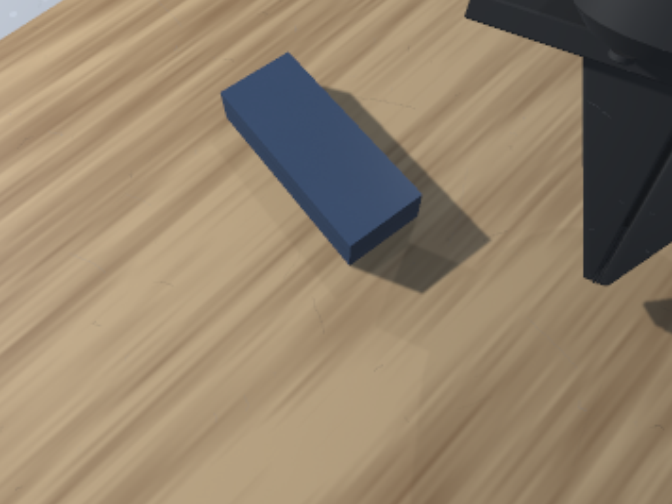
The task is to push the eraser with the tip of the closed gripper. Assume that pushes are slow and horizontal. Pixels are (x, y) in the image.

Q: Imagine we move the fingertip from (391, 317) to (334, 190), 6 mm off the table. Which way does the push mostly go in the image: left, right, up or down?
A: up

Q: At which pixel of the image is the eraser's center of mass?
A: (317, 153)

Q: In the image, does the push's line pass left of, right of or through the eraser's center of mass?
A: Through it

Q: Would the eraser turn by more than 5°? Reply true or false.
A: false
